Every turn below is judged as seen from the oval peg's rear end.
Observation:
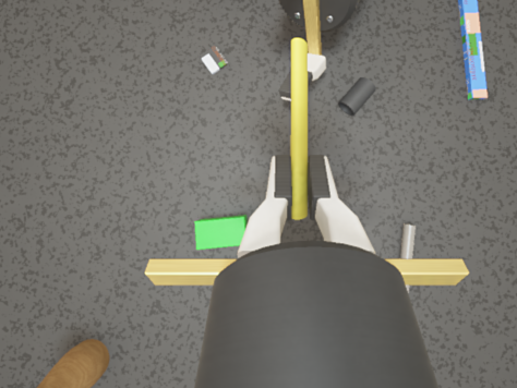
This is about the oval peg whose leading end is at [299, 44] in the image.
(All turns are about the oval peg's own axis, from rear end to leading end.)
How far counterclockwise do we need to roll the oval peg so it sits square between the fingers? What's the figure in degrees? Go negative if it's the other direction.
-16
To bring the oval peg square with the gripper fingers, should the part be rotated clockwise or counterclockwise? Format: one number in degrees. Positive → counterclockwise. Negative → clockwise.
-16
